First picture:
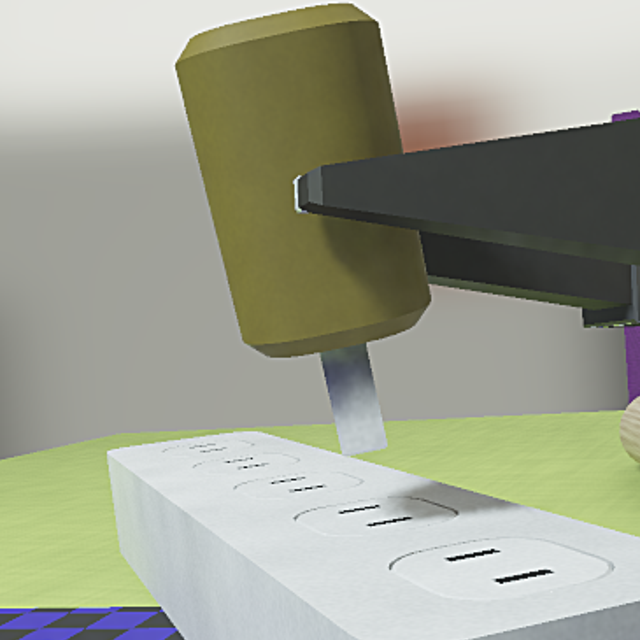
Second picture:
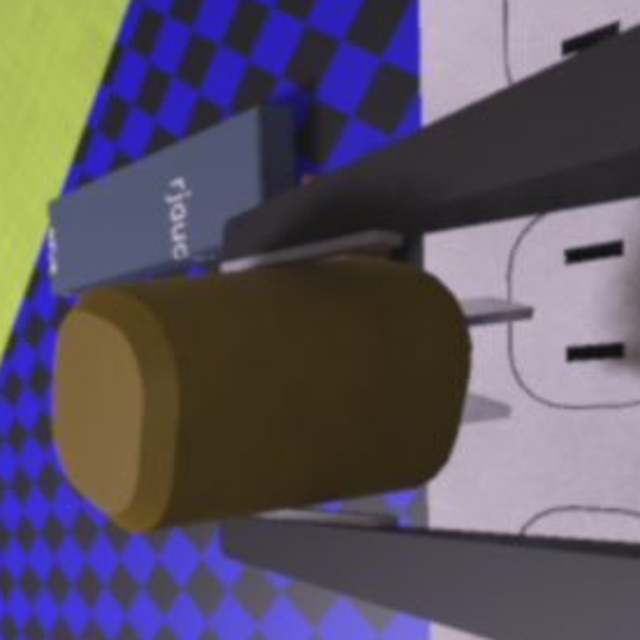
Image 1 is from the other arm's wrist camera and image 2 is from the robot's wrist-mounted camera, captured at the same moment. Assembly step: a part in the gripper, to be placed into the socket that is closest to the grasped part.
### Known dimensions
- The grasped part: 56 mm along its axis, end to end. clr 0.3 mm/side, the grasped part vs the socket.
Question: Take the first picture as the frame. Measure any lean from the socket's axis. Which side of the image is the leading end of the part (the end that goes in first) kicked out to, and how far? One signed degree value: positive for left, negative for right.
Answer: -6°
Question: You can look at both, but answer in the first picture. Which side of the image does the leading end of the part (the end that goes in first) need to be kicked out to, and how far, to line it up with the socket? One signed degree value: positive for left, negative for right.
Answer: 6°
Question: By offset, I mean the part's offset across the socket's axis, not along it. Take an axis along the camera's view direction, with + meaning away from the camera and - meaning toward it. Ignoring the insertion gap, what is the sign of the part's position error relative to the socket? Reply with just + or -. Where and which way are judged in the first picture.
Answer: -
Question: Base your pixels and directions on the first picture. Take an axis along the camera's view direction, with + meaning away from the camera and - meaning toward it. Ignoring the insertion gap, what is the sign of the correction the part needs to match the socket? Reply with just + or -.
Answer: +
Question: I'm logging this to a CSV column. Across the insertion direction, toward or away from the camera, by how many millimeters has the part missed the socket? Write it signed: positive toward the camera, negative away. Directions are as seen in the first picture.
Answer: 7.2
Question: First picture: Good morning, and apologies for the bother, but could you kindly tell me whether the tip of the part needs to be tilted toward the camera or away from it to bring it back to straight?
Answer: Toward
